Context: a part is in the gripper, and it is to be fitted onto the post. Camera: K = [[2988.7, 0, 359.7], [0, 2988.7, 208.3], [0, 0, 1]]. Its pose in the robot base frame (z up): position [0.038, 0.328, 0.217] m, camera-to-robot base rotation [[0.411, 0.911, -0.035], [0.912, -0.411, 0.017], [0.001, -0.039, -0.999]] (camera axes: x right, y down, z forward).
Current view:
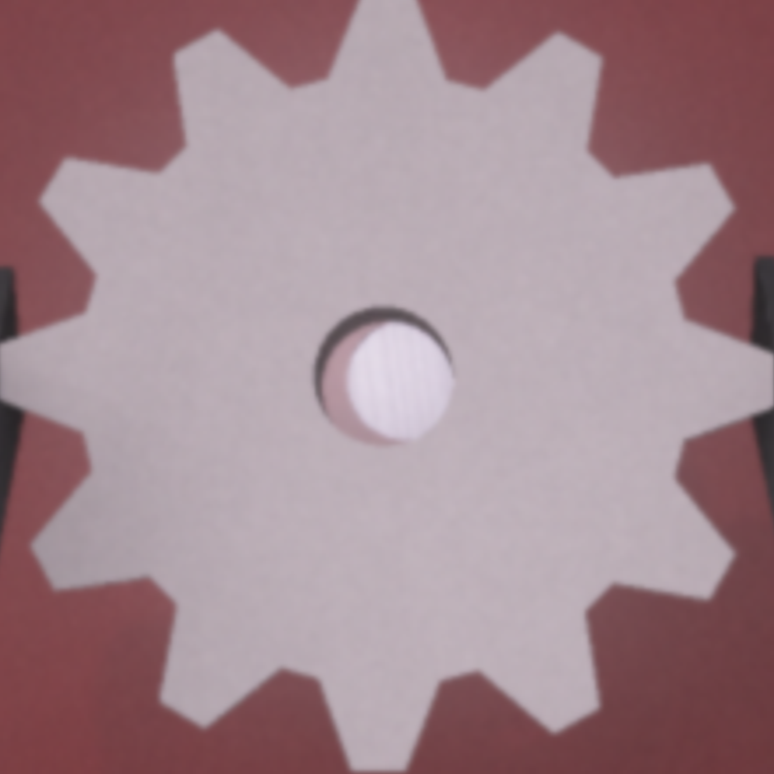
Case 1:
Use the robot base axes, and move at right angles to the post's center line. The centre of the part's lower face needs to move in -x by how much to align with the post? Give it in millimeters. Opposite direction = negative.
0
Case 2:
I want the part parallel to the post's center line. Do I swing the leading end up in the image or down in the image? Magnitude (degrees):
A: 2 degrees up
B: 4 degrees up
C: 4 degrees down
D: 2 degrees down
B
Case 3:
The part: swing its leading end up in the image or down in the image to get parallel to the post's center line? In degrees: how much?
Up, 4 degrees
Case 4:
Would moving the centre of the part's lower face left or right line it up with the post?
Right
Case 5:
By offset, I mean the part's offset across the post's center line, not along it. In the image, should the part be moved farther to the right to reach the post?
Yes
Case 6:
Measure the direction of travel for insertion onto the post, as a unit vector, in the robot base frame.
[0.00, 0.00, -1.00]
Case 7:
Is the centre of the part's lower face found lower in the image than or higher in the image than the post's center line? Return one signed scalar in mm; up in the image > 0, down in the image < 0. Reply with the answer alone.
0
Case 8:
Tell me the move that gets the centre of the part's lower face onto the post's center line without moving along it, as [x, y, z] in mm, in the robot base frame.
[0.2, 1.3, 0.0]
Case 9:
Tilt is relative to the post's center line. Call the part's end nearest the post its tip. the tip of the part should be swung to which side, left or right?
left
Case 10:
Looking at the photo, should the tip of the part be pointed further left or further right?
It should be pointed further left.
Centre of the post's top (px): (407, 380)
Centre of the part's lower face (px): (387, 388)
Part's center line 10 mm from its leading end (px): (383, 377)
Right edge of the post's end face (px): (466, 380)
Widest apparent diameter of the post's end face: 118 px
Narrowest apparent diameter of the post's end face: 117 px
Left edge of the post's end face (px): (348, 380)
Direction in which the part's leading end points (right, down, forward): [0.03, 0.12, 0.99]
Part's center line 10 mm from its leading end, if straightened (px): (389, 391)
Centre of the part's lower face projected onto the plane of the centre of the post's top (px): (386, 385)
